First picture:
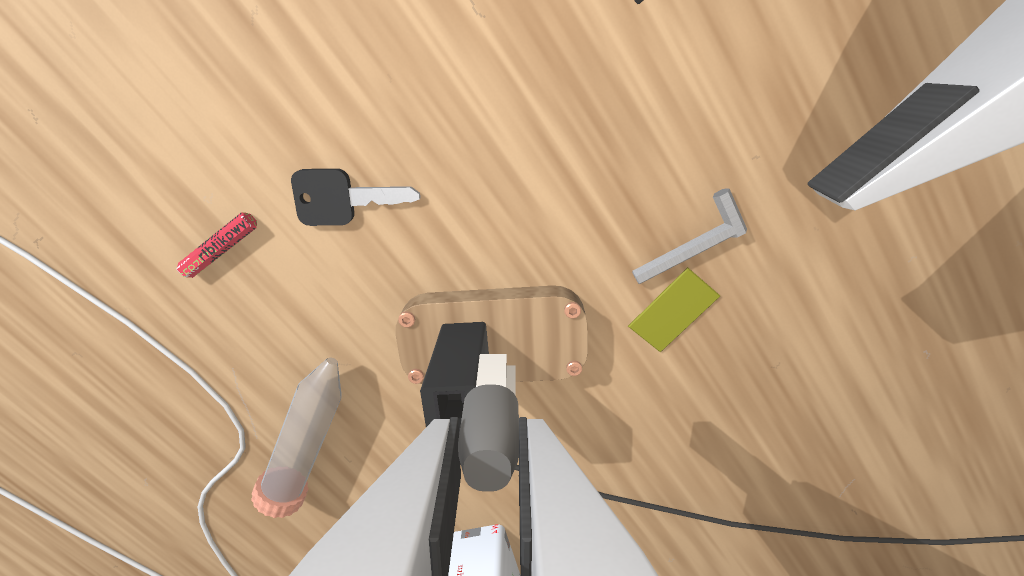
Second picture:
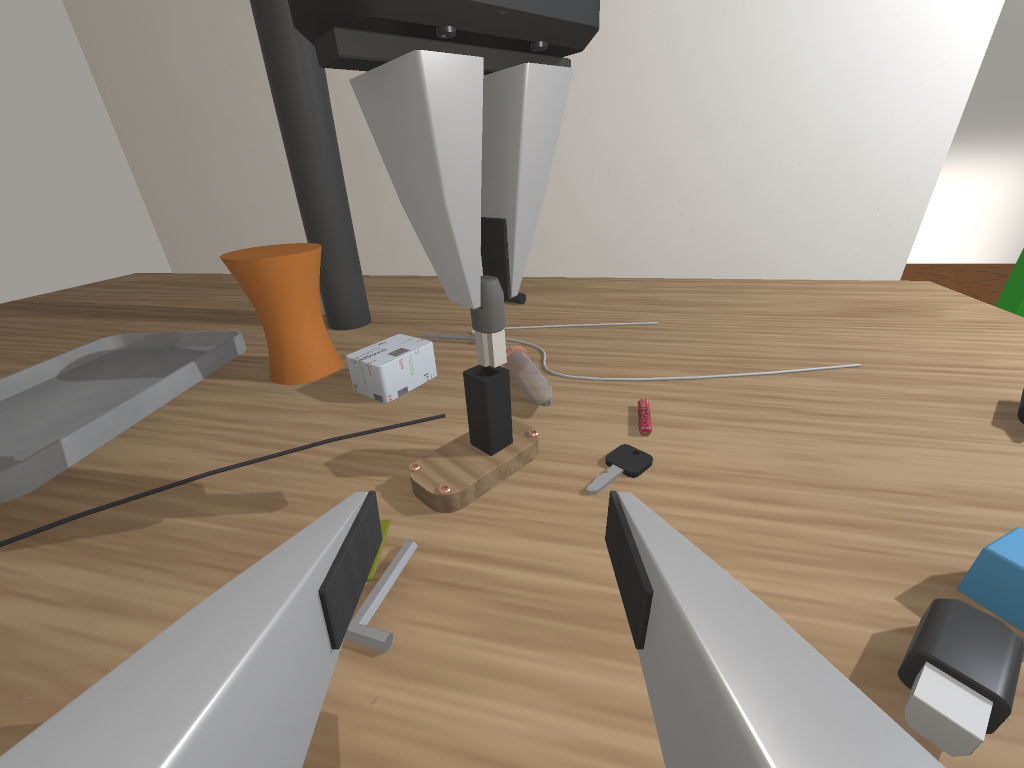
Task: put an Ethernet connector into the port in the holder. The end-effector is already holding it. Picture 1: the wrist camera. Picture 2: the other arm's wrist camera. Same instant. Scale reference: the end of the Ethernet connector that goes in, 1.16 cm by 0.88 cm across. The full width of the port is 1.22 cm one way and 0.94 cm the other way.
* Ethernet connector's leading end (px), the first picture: (493,373)
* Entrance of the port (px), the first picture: (451,411)
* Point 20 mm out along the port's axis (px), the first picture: (441,456)
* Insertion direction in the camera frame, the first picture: [0.02, -0.37, 0.93]
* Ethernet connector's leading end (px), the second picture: (492,361)
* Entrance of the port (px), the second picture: (486,371)
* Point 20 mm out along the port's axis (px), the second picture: (483,333)
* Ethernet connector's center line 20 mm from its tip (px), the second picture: (488,316)
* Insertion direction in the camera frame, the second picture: [0.04, 0.89, 0.45]
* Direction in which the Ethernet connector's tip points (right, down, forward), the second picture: [0.06, 0.88, 0.46]
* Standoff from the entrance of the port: 17 mm
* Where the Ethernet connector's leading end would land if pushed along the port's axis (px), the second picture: (494,397)
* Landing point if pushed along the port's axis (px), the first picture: (496,341)

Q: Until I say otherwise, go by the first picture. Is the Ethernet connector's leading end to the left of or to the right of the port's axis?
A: Right

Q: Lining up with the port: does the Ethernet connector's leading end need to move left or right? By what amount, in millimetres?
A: 10 mm left

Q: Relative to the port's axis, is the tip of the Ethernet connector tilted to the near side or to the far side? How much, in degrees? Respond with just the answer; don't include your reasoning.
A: 0°

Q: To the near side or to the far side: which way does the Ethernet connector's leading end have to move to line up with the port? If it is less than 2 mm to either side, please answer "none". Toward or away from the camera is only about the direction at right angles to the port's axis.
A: Far side

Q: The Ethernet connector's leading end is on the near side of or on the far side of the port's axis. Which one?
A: Near side
